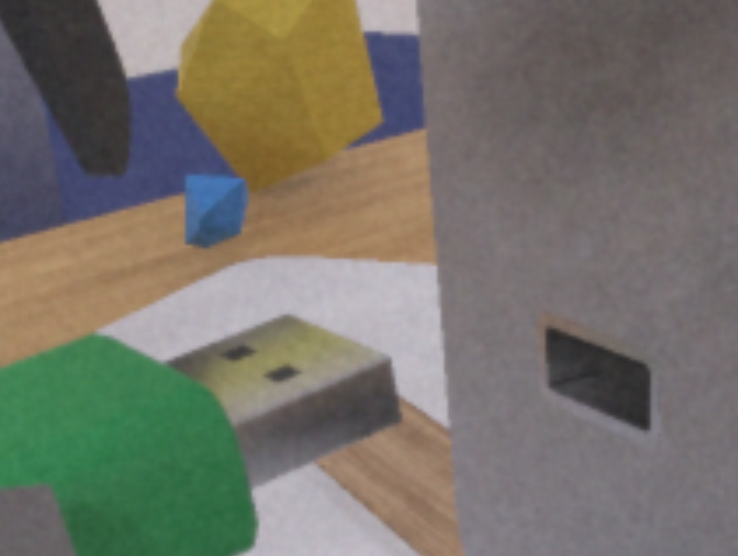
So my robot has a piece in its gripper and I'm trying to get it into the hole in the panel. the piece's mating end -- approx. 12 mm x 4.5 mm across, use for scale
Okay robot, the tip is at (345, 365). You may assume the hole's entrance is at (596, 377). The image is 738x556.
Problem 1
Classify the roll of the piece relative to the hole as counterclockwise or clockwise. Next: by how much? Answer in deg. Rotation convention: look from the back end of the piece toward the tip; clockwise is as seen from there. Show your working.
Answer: Across its tip, its midline runs from (338, 331) to (352, 397)
Matched to the hole, that would run from (337, 331) to (352, 398)
So it's rolled about 1° clockwise
Final answer: 1 deg clockwise
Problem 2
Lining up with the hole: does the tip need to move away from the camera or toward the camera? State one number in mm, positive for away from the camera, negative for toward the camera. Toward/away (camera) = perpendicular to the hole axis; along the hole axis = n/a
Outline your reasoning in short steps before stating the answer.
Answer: Tip at (345, 365), hole at (596, 377)
Gap along the axis ≈ 20.7 mm
Pushed straight in, it lands at (608, 298)
Its miss has a component of 30.9 px toward the camera
Scale that way ≈ 8.05 px/mm
Offset = 30.9 / 8.05 = 3.8 mm
Final answer: +3.8
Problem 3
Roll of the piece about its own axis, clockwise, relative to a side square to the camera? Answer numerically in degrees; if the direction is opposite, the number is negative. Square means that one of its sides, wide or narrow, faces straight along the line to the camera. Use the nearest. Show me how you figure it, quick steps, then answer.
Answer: Across its tip, its midline runs from (338, 331) to (352, 397)
Square to the camera, that would run from (330, 331) to (359, 398)
So it's rolled about 25° clockwise
Final answer: +25
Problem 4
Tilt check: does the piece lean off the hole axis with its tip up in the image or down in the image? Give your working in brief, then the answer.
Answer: Tip at (345, 365)
10 mm back along its center line: (206, 423)
If it were straight, that would be at (197, 402)
The difference has a component of 22.2 px down in the image
At about 17.02 px/mm, that's 22.2 / 17.02 = 1.3 mm
Its back end leans asin(1.3 / 10) = 7° that way, so its tip points up in the image
Final answer: up
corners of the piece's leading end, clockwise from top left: (288, 311), (392, 354), (405, 422), (303, 375)
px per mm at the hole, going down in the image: 14.1
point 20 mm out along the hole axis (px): (352, 446)
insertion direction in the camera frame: [0.83, -0.30, 0.47]
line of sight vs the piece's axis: 64 deg
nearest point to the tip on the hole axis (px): (342, 449)
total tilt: 8 deg
